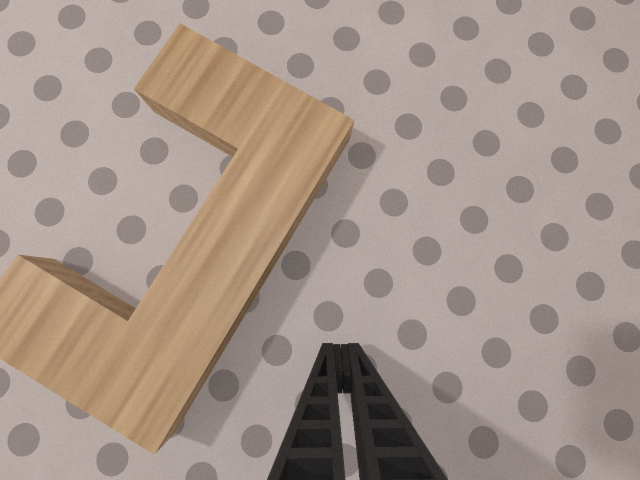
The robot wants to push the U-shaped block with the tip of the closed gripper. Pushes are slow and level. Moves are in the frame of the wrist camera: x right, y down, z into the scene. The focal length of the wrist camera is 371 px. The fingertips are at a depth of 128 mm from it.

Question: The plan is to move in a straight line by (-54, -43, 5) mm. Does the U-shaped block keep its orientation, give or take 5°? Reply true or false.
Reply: true
